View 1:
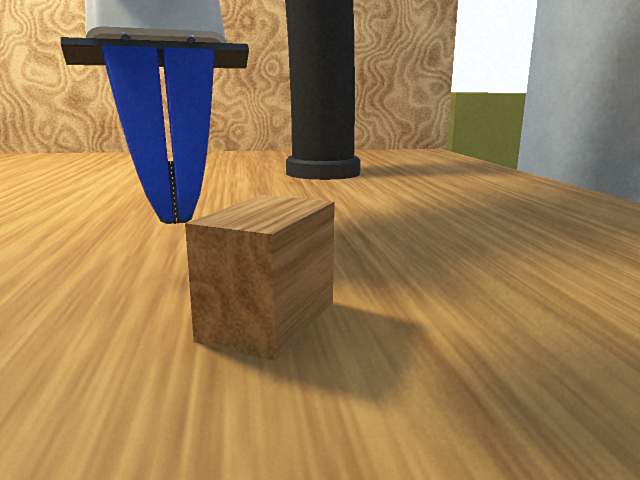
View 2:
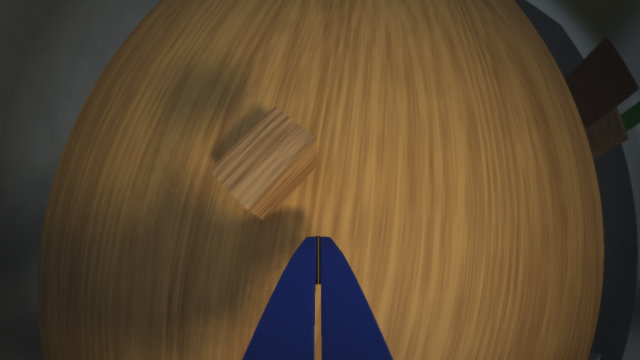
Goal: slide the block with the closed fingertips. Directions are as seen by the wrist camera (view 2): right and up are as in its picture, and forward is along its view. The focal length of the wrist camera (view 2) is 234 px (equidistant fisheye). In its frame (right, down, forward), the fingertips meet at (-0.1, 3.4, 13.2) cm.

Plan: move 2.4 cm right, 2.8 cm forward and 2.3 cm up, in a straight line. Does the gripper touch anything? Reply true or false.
false

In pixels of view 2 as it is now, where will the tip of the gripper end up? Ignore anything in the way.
(353, 195)

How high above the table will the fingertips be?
1.5 cm
